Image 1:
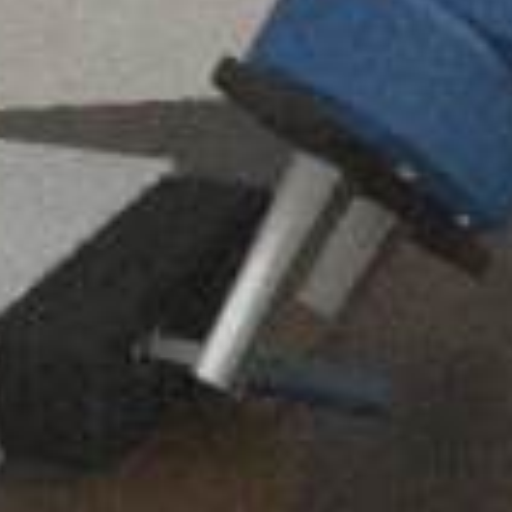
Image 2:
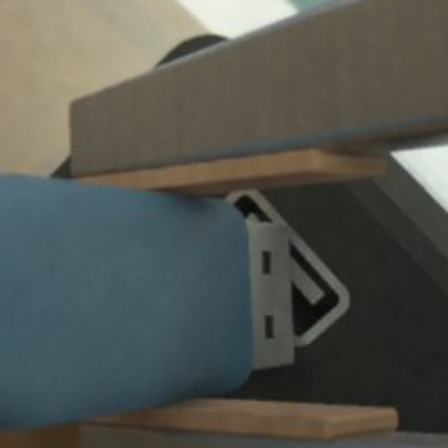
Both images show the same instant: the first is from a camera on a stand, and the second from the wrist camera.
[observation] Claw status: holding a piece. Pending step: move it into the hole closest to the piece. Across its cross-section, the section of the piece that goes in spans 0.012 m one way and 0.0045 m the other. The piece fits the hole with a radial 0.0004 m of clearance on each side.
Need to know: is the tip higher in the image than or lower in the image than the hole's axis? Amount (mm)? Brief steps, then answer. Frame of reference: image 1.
Tip at (162, 352), hole at (151, 347)
Gap along the axis ≈ 1.1 mm
Pushed straight in, it lands at (157, 351)
Its miss has a component of 2.8 px down in the image
Scale that way ≈ 5.15 px/mm
Offset = 2.8 / 5.15 = 0.5 mm
=> 0.5 mm lower
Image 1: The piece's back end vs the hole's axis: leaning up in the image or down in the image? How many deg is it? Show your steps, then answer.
Tip at (162, 352)
30 mm back along its center line: (301, 381)
If it were straight, that would be at (303, 375)
The difference has a component of 6.0 px down in the image
At about 5.27 px/mm, that's 6.0 / 5.27 = 1.1 mm
Its back end leans asin(1.1 / 30) = 2° that way, so its tip points up in the image
=> 2° down
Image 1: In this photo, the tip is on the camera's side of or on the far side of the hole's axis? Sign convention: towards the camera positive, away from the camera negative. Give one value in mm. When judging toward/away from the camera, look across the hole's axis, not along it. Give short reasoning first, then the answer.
Image 1: tip at (162, 352), hole at (151, 347)
Image 2: tip at (266, 294), hole at (271, 264)
Let g be the gap along the axis, d the offset away from image 1's camera, and s the offset downward in image 1
s ≈ 0.5 mm
In image 1 it looks 2.1 mm out along the axis: 0.89 g + 0.45 d = 2.1
In image 2 it looks 2.6 mm across the axis (down is positive): 0.98 d + 0.22 s = 2.6
Solving: g = 1.1 mm, d = 2.5 mm
=> -2.5
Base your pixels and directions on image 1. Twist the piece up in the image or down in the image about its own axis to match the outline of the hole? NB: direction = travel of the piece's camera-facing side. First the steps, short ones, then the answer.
Across its tip, its midline runs from (159, 363) to (165, 341)
Matched to the hole, that would run from (163, 362) to (161, 342)
So it's rolled about 40° up in the image
=> down
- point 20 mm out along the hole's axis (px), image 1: (245, 362)
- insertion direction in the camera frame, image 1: [-0.89, -0.14, 0.43]
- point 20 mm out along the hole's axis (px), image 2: (183, 261)
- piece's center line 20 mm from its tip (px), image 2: (167, 297)
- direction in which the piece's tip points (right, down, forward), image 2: [0.58, 0.04, 0.81]
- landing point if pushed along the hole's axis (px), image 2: (271, 294)
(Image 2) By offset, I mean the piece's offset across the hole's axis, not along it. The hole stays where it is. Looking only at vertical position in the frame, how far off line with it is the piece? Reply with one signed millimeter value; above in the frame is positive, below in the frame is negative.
-2.6 mm
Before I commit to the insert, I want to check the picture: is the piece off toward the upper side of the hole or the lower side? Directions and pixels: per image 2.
It's off toward the lower side in the picture.
